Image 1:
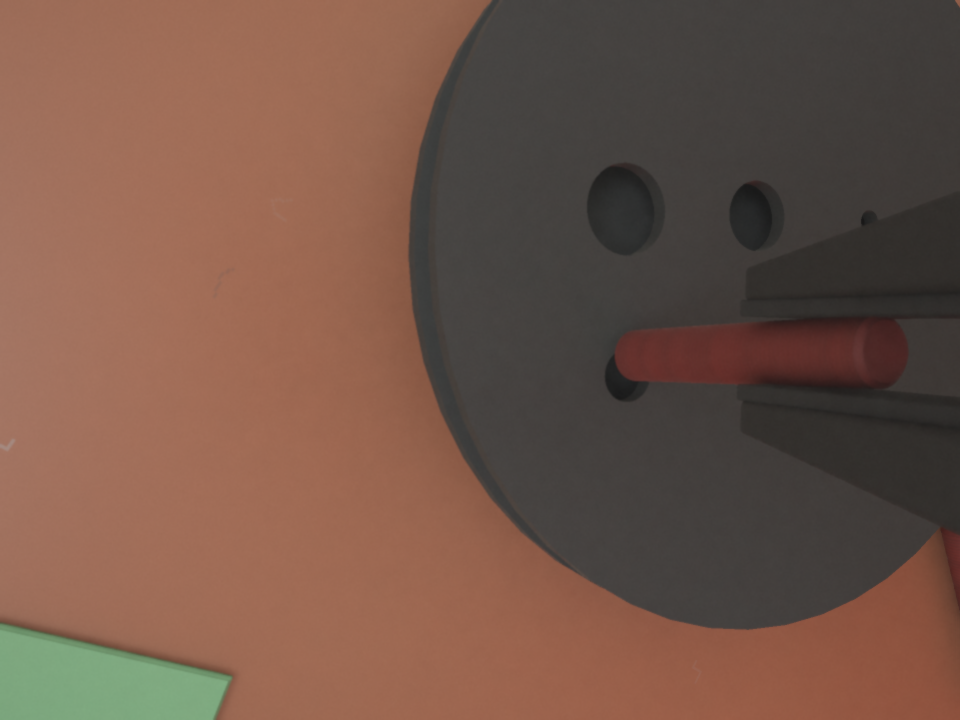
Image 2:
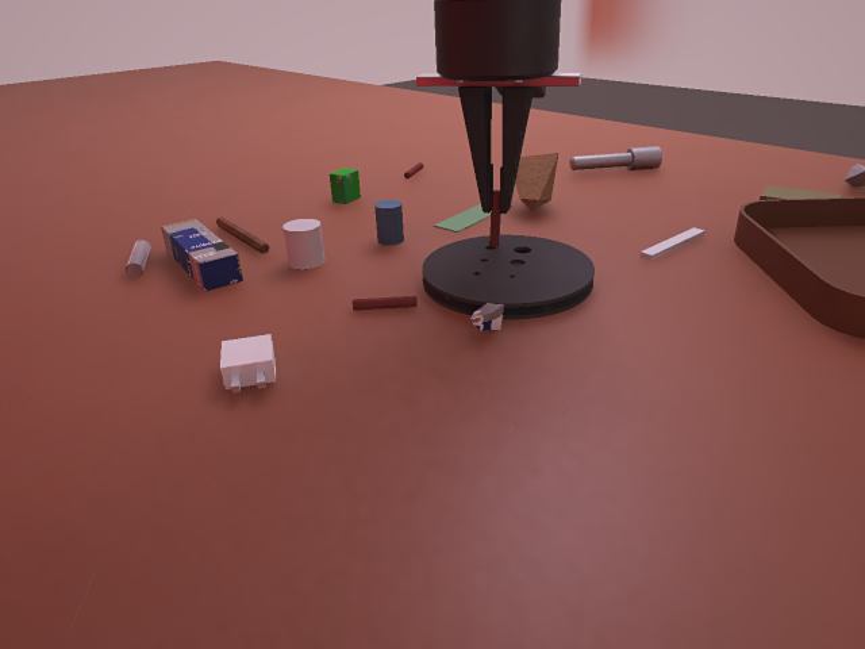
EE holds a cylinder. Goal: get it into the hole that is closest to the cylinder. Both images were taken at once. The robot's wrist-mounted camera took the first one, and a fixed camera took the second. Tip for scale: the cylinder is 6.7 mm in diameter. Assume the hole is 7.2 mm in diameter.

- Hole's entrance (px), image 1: (627, 375)
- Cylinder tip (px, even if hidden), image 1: (634, 355)
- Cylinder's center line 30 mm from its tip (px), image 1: (809, 352)
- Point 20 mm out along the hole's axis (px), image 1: (728, 384)
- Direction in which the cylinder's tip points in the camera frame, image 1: [-0.40, 0.00, 0.92]
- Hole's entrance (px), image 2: (490, 247)
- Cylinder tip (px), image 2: (494, 246)
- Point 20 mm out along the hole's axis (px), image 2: (490, 219)
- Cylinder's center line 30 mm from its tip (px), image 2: (496, 204)
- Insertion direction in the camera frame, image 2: [0.04, 0.88, 0.48]
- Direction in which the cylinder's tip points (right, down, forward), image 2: [0.00, 0.87, 0.49]
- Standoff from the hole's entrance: 1.3 mm
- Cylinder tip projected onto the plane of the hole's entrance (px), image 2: (494, 248)
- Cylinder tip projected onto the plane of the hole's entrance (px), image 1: (628, 355)
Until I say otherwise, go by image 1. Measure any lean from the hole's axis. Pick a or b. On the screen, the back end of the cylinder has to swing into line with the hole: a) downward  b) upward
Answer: a
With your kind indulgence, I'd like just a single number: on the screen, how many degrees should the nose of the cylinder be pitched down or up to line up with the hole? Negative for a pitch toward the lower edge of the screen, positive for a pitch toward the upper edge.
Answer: +2°
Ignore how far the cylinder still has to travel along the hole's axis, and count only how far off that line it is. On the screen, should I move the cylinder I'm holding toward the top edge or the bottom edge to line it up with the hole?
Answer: bottom
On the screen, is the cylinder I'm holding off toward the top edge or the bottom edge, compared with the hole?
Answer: top
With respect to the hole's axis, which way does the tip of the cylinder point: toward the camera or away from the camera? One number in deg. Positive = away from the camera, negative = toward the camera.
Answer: 0
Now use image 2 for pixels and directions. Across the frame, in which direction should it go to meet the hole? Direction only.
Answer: left
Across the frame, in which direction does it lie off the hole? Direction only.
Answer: right
